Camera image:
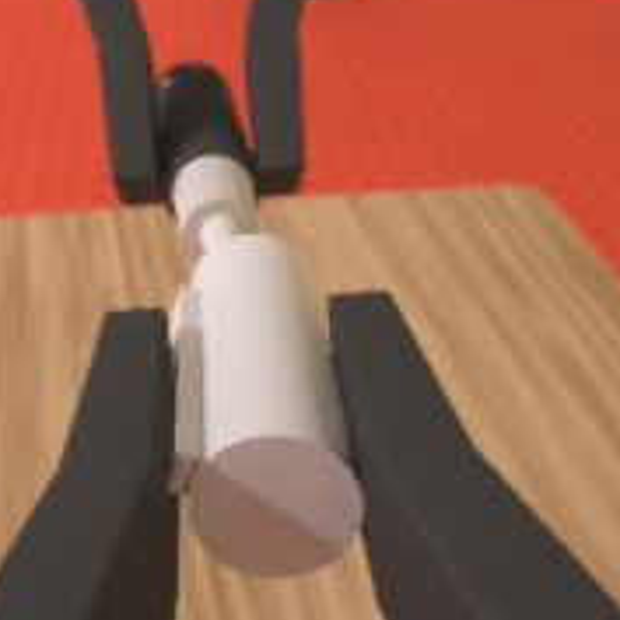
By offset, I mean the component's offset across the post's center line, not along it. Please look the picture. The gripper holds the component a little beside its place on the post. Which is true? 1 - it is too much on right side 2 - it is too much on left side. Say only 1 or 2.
1
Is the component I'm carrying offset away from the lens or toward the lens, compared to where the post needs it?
It's offset away from the lens.
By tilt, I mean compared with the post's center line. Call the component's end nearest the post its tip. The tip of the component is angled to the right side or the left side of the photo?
It is angled to the right side.
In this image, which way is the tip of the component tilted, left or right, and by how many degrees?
Right, 5 degrees
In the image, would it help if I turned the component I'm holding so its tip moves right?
No
